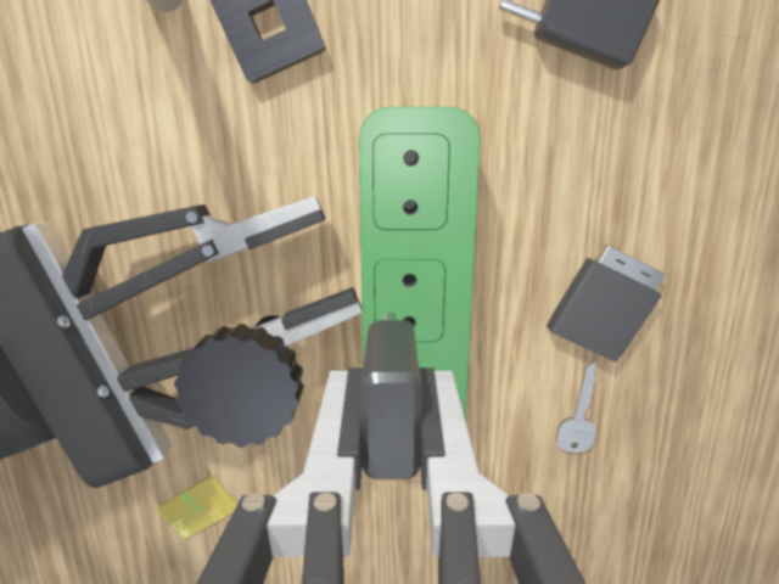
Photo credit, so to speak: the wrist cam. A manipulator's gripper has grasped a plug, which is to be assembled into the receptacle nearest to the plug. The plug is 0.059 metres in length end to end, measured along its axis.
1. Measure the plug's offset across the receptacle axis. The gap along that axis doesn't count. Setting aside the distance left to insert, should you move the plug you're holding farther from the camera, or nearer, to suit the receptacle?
Nearer

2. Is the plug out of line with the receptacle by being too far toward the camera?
No

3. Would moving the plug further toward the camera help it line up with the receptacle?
Yes

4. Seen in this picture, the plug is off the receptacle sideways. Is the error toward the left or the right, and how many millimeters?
Toward the left, 8.1 mm

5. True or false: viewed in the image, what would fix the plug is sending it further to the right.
True

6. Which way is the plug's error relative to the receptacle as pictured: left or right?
Left
